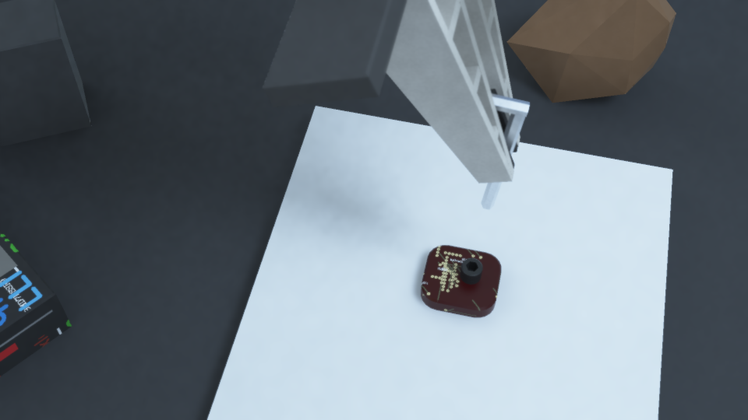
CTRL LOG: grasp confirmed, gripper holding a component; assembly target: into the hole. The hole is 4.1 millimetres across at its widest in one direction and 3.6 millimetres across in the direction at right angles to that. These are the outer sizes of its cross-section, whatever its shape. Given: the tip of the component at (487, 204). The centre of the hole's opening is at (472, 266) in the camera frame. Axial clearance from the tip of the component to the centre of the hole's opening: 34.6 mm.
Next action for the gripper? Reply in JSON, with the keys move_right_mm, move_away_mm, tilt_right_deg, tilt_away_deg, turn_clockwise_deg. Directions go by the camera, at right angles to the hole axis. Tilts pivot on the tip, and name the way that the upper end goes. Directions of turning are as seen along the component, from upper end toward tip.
{"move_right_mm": -1.2, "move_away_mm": -0.2, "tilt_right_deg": -4, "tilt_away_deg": 6, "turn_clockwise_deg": 0}
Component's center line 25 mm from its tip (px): (502, 160)
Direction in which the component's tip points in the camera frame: [-0.07, 0.48, 0.87]
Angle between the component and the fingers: 26.9°
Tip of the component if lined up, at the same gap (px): (483, 204)
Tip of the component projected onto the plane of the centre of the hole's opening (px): (475, 266)
